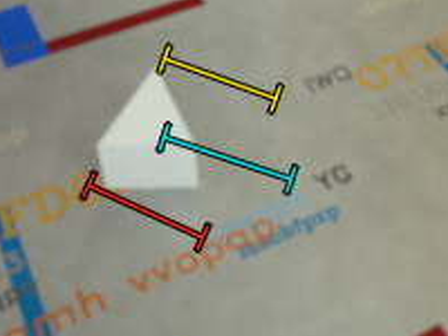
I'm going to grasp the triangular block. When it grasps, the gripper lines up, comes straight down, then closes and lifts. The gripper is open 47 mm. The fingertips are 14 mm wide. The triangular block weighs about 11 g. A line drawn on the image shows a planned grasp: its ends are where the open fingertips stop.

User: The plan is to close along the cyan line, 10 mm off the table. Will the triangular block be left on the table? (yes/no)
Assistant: yes
